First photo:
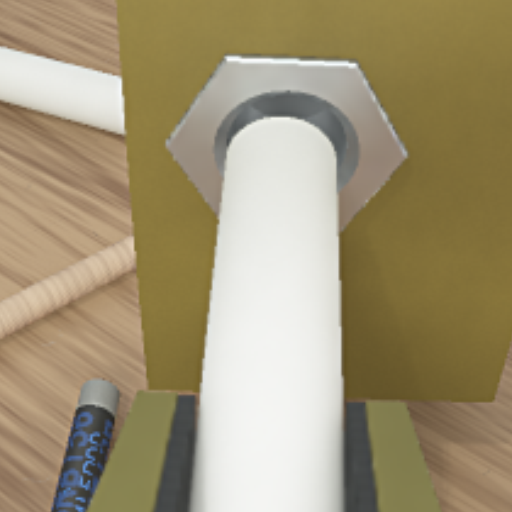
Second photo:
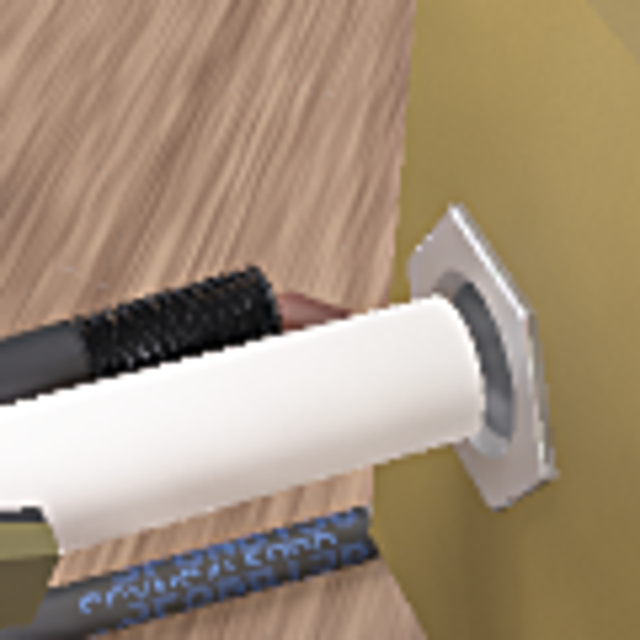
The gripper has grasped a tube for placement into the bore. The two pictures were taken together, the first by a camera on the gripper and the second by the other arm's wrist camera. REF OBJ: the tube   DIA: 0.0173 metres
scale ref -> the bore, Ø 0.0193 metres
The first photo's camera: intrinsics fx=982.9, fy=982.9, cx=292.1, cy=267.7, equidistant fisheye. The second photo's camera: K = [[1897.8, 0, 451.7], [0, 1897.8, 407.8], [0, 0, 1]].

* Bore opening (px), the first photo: (286, 152)
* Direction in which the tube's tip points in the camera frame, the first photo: [0.02, -0.68, 0.73]
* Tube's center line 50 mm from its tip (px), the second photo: (43, 477)
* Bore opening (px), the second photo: (471, 364)
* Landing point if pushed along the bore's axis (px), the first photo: (281, 154)
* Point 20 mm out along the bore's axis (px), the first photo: (283, 234)
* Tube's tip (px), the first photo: (281, 162)
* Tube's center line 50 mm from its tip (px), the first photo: (270, 412)
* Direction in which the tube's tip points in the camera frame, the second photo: [0.90, -0.25, 0.35]
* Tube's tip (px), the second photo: (452, 366)
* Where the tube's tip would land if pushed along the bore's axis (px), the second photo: (467, 362)
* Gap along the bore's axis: 2.1 mm
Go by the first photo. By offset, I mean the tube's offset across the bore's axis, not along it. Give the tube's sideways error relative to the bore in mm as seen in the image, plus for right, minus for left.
-0.8 mm
